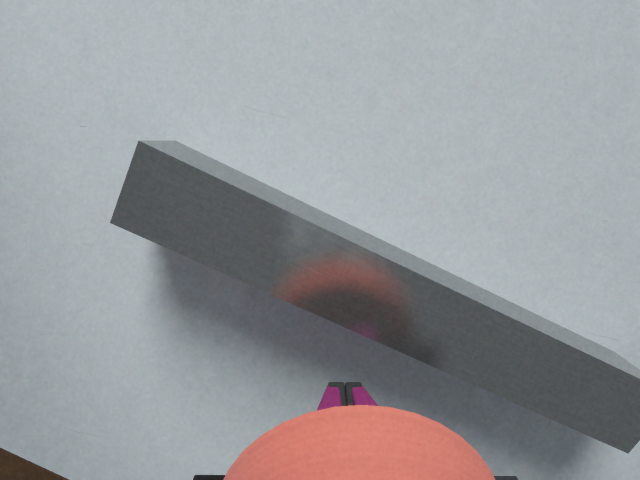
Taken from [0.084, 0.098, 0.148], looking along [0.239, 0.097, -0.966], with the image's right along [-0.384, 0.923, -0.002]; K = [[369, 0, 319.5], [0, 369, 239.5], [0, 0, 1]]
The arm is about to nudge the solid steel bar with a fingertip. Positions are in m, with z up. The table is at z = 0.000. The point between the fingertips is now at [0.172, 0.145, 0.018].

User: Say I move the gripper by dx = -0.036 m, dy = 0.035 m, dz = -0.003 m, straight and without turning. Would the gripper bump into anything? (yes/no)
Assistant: yes

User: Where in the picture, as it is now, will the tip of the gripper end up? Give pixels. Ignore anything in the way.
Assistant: [457, 344]

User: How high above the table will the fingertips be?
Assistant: 0.014 m

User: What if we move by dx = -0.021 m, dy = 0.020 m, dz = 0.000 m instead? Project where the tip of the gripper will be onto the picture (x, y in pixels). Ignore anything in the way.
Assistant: [410, 367]

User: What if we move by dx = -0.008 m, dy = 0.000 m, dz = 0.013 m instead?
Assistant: [355, 398]
